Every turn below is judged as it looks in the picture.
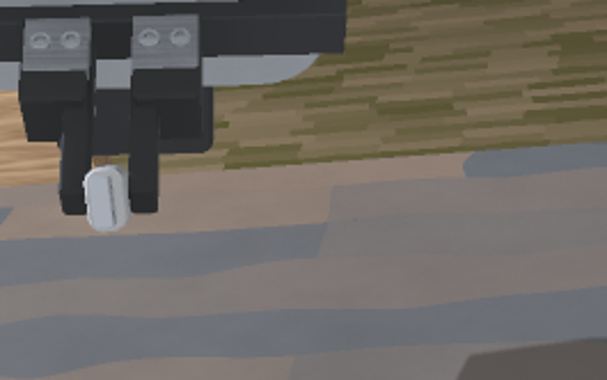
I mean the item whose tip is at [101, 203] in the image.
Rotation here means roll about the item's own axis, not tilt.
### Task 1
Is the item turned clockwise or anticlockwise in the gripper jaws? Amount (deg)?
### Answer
anticlockwise, 6 degrees
